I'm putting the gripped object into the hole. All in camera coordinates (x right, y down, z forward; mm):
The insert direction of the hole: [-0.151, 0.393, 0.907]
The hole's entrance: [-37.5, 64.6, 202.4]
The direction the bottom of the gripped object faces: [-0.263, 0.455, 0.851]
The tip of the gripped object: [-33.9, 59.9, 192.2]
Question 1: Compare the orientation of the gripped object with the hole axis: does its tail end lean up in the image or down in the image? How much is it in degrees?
Up, 5 degrees
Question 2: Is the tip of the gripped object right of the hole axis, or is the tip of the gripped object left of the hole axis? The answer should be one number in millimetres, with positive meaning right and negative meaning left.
1.9
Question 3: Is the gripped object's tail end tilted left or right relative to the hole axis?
Right
